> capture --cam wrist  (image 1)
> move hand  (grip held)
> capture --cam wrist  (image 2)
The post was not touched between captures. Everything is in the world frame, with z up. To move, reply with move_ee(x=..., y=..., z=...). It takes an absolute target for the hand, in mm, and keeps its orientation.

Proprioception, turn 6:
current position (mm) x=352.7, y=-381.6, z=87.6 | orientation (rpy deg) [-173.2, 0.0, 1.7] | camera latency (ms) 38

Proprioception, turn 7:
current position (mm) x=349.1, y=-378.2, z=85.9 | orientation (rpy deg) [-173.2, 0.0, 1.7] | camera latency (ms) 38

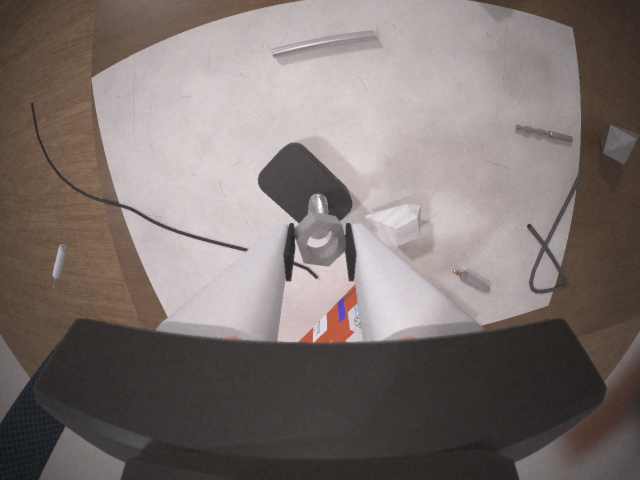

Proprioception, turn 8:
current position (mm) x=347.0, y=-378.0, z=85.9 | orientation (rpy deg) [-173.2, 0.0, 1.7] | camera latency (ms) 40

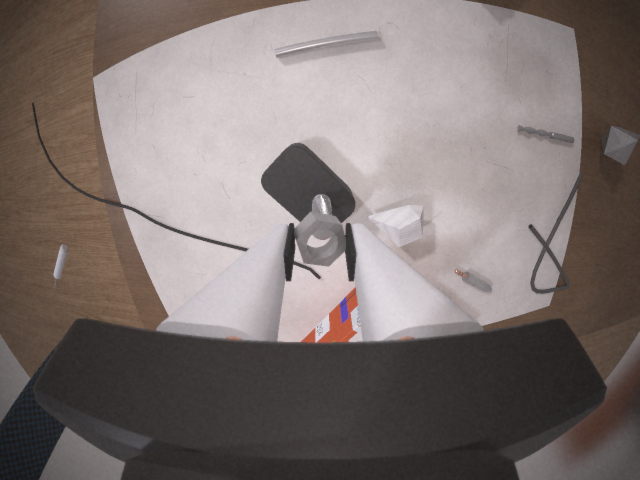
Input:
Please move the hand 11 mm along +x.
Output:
move_ee(x=358.0, y=-378.0, z=85.9)
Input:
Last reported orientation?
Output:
[-173.2, 0.0, 1.7]
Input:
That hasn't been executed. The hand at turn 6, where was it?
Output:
x=352.7, y=-381.6, z=87.6
